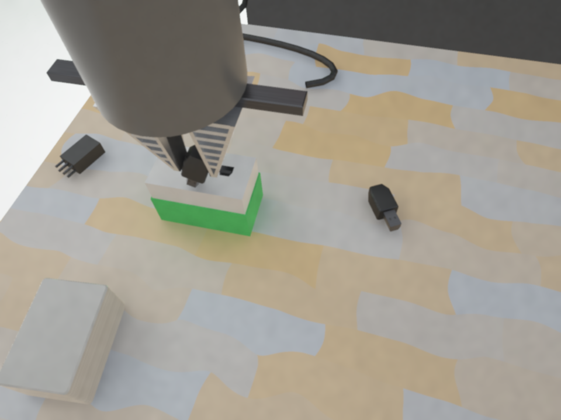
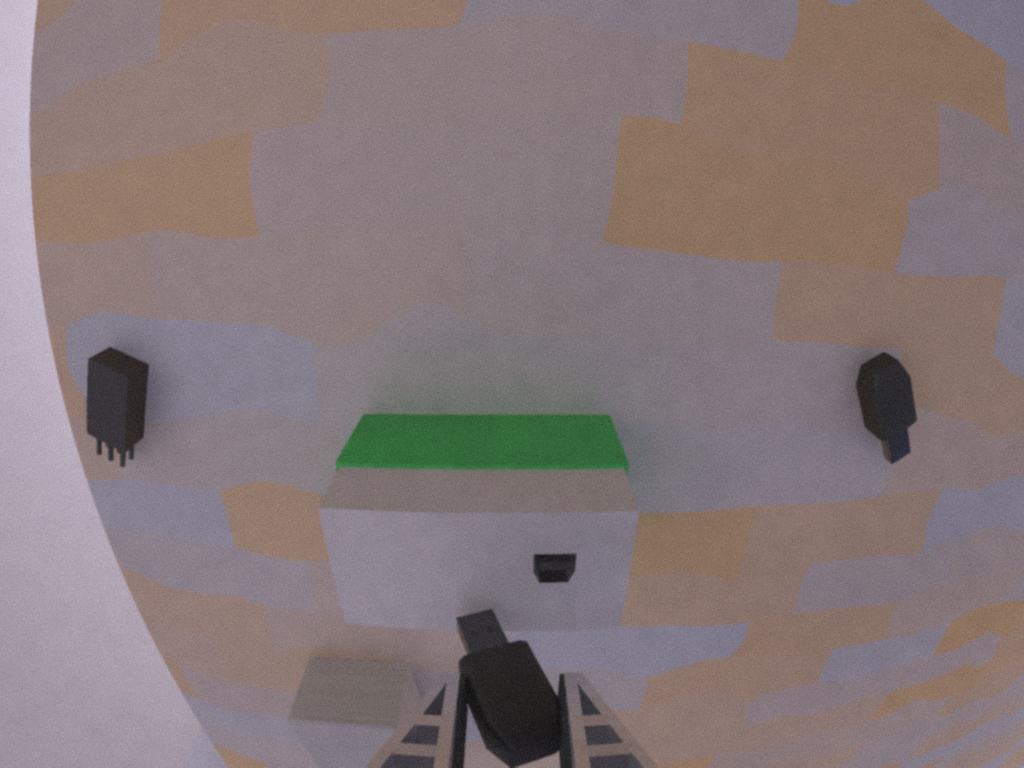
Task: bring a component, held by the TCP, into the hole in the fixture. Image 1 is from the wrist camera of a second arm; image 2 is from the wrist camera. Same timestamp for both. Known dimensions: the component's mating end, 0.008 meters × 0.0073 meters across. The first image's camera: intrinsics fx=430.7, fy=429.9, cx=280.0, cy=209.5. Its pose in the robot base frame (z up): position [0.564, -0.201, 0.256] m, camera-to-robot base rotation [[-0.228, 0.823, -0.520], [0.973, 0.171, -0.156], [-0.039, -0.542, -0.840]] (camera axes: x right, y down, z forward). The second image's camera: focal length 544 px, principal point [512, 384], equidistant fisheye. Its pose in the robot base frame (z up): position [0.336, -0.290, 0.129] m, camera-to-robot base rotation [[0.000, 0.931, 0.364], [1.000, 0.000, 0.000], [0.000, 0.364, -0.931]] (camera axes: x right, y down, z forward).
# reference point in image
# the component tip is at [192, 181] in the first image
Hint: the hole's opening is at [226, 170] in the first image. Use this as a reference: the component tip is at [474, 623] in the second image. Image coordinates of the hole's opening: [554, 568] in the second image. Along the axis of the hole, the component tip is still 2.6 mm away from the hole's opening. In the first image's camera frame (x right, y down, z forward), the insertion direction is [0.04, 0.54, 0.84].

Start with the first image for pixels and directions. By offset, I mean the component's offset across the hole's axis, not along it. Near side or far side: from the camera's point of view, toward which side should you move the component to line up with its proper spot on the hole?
Far side
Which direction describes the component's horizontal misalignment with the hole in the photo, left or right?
Left
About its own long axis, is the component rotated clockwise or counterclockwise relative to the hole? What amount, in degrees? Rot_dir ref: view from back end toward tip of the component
0.0°
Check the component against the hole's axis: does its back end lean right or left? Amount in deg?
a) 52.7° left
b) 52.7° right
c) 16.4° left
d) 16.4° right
d
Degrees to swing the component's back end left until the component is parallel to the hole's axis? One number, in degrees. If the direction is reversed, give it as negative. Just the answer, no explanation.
16.4
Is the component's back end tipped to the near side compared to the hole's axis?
yes
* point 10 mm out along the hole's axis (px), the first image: [223, 160]
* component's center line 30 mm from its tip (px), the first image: [199, 156]
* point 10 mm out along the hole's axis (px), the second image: [557, 602]
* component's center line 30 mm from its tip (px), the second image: [526, 734]
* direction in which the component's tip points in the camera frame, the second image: [-0.36, -0.39, 0.85]
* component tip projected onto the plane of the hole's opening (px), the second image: [475, 614]
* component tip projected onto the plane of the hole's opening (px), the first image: [193, 183]
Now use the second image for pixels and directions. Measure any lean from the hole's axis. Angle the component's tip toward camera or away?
away
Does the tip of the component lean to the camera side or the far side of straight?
It leans to the camera side, by 3.2°.
